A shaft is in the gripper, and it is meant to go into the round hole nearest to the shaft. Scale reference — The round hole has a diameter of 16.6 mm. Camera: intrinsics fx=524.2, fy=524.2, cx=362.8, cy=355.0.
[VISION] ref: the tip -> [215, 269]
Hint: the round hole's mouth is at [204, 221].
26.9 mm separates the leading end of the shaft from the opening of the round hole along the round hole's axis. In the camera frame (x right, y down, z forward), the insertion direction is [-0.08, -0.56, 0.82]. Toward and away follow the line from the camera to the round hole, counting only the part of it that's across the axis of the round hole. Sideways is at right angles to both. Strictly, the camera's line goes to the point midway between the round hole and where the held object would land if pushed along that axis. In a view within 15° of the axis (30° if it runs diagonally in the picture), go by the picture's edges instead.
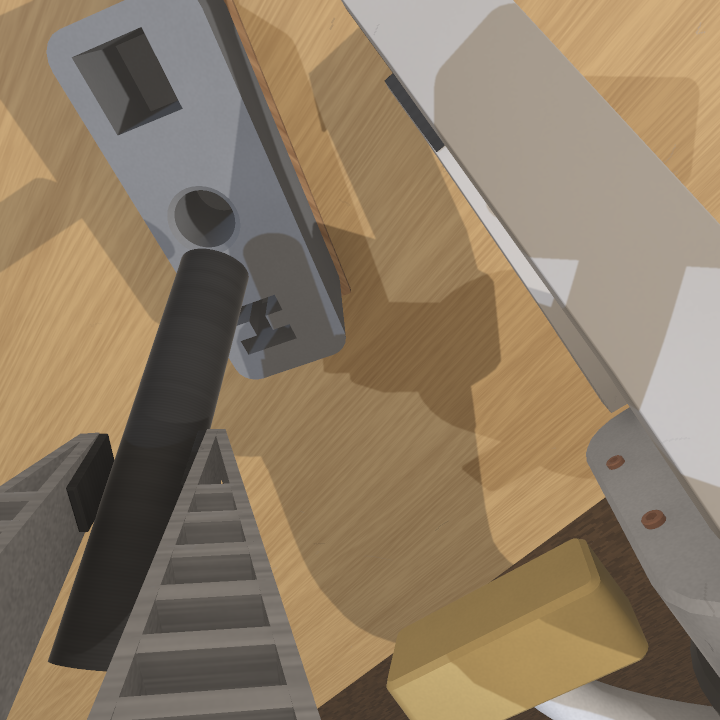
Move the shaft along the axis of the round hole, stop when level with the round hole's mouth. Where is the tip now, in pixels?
[229, 229]
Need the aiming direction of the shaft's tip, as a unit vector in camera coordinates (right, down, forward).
[0.11, -0.89, 0.45]
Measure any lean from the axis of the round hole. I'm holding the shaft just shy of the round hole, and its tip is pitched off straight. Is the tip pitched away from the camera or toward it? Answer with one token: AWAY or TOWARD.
TOWARD
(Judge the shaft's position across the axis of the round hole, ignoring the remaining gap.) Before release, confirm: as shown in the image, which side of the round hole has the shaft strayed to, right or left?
Right
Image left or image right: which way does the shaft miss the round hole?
Image right
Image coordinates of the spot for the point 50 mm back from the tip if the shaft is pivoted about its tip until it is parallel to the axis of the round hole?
[169, 402]
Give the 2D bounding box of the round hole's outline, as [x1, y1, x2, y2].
[173, 191, 234, 249]
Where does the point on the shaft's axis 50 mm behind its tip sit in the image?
[155, 476]
